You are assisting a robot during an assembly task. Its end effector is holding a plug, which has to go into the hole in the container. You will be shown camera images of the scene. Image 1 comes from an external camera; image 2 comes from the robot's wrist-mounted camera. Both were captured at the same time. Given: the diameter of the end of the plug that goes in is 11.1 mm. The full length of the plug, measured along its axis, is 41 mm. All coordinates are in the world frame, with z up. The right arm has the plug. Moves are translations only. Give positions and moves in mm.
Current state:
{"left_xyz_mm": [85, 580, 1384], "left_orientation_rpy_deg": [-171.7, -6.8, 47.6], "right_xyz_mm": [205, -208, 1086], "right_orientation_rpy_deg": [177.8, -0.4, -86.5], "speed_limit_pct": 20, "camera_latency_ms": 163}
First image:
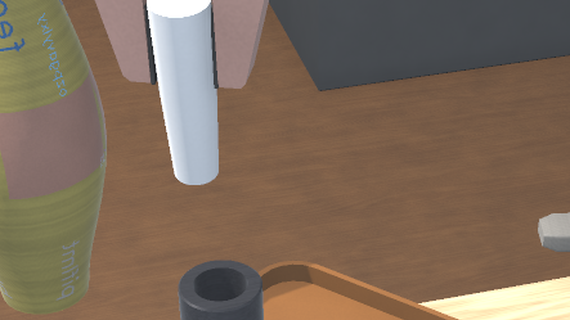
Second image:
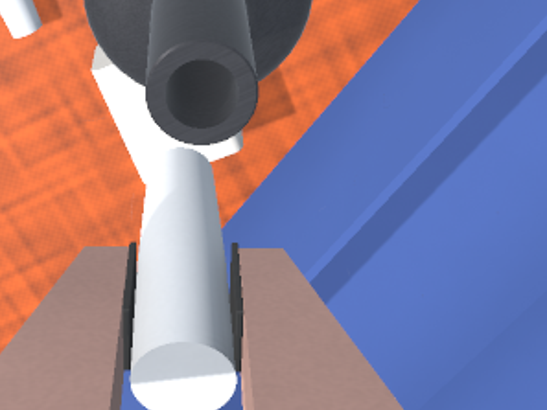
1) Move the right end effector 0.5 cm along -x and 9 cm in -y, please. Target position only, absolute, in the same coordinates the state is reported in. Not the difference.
[200, -298, 1086]
